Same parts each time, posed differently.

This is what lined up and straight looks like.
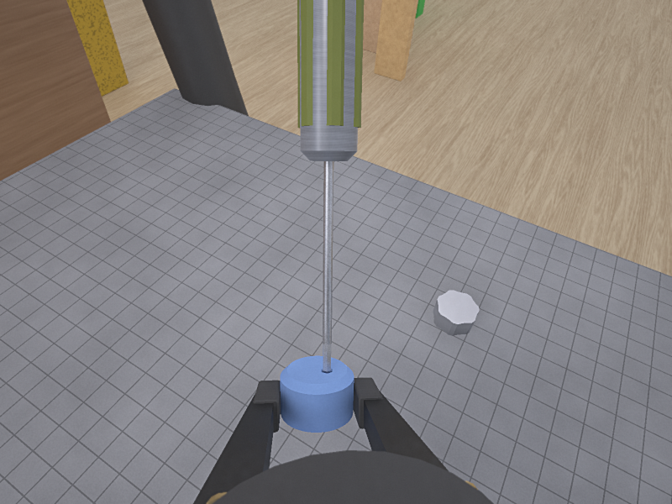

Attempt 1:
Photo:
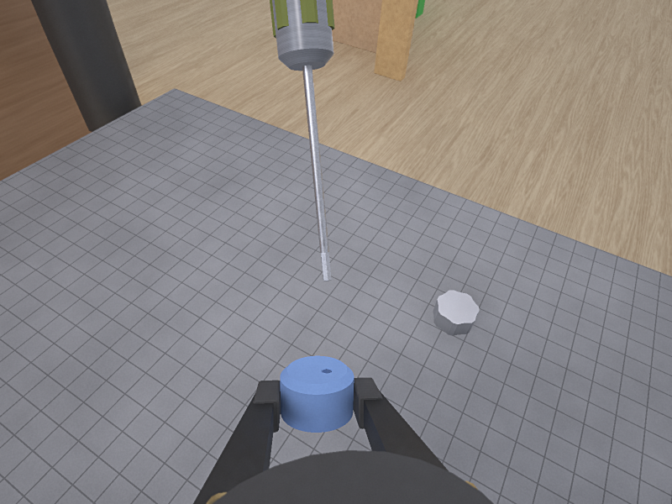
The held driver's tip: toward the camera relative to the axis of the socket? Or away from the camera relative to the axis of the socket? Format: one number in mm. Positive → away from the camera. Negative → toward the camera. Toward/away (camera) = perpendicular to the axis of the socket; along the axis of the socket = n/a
8.4
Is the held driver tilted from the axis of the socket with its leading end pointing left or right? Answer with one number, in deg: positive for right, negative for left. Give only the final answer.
6
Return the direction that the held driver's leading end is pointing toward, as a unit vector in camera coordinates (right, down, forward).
[0.09, 0.98, 0.19]
